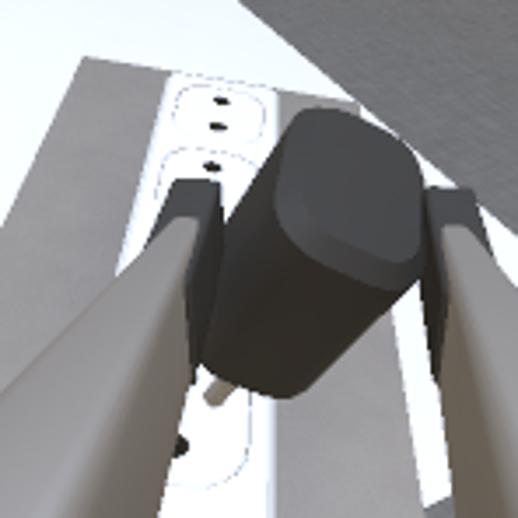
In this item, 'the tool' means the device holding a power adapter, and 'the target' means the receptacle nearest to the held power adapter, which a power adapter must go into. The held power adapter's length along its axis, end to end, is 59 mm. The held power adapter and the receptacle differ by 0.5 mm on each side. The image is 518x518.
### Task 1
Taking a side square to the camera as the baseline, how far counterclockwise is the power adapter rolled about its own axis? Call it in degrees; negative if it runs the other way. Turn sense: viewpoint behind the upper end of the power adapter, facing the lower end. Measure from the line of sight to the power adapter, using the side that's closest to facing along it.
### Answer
22
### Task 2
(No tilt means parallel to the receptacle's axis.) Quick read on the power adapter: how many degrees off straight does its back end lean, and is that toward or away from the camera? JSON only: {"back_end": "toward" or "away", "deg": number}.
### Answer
{"back_end": "toward", "deg": 12}
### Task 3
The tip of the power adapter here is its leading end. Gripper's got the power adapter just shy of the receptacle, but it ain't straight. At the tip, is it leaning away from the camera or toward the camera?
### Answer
Away
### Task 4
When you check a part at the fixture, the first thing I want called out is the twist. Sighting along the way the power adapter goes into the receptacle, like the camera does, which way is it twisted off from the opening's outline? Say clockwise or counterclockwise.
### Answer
clockwise
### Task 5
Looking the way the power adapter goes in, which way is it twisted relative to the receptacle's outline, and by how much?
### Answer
Clockwise, 4°
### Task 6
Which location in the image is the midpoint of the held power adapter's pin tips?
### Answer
(221,359)
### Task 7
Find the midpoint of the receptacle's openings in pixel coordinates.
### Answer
(179,410)
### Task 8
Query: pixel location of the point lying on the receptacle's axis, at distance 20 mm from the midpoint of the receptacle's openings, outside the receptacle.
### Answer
(188,345)
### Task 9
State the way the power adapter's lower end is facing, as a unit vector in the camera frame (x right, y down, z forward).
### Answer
[-0.46, 0.56, 0.69]
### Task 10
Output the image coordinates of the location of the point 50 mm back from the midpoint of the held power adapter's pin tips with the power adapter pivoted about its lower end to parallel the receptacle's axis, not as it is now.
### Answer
(259,152)
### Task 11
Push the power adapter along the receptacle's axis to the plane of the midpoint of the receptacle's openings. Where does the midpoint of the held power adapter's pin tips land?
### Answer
(211,413)
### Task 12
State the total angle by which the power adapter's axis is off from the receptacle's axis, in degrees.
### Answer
20°
